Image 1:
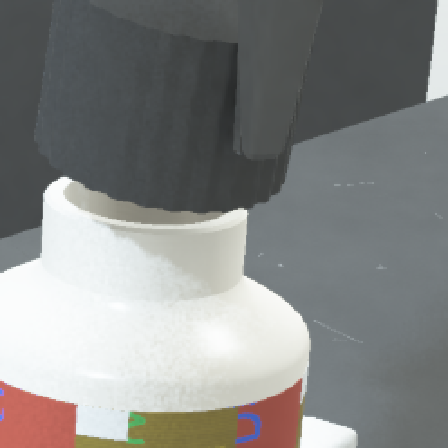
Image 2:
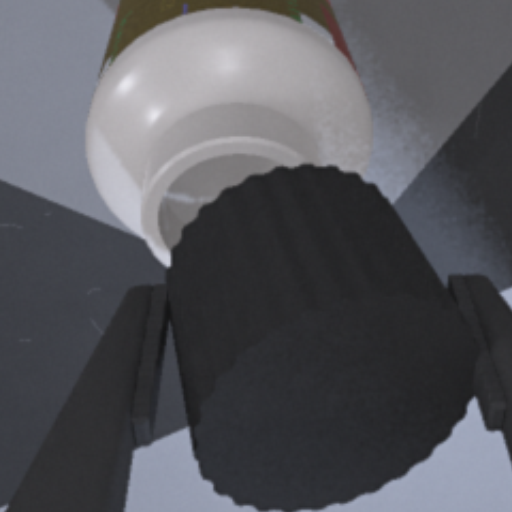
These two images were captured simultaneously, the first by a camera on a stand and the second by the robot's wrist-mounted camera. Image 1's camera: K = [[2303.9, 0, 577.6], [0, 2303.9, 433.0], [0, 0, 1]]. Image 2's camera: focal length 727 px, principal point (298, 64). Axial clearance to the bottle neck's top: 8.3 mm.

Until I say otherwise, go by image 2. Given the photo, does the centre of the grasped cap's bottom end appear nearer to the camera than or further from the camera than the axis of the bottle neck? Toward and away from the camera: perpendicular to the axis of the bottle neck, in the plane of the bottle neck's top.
Further
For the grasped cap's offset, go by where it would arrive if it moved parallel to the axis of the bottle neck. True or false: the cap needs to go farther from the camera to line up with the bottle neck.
False
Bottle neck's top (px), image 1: (147, 198)
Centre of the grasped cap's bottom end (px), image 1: (161, 155)
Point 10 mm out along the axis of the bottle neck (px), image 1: (152, 127)
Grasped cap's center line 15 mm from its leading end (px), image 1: (179, 51)
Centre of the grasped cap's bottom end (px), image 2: (287, 265)
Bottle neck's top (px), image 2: (236, 218)
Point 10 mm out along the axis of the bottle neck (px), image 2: (239, 267)
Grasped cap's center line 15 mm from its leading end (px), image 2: (320, 349)
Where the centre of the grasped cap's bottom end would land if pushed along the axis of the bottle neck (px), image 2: (281, 226)
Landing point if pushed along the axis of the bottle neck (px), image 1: (157, 214)
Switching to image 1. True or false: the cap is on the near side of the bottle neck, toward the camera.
True
